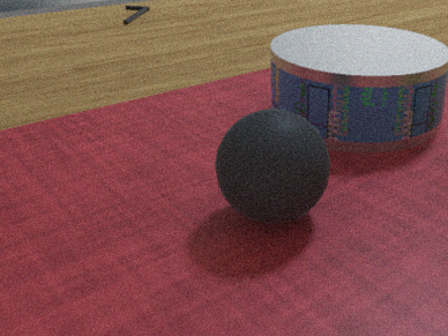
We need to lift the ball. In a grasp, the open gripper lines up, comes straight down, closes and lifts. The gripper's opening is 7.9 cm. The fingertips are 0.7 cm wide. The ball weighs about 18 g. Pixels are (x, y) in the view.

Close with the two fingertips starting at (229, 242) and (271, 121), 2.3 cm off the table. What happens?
It's held firmly, and lifts cleanly.
